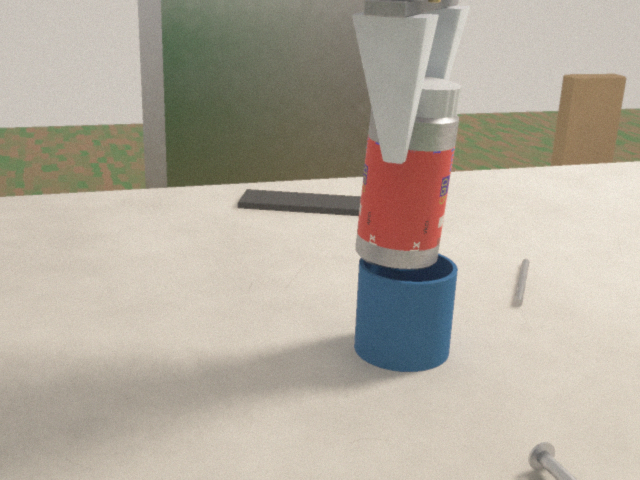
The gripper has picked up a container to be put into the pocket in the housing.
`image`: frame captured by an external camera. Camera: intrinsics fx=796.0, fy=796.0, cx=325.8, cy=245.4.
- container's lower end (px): [395, 256]
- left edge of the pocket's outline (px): [363, 260]
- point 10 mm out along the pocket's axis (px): [409, 244]
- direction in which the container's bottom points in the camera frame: [-0.09, 0.93, 0.36]
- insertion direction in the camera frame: [-0.04, 0.94, 0.35]
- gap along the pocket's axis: 3 mm
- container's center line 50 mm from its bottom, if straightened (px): [403, 154]
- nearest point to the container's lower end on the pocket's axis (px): [408, 257]
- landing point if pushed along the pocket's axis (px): [395, 263]
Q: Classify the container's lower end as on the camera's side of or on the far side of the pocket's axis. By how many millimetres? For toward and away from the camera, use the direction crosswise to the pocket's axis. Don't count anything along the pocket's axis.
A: 0 mm
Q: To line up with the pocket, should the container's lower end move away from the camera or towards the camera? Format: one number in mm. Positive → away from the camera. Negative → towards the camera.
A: 0
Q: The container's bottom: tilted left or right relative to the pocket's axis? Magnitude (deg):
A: left, 3.3°
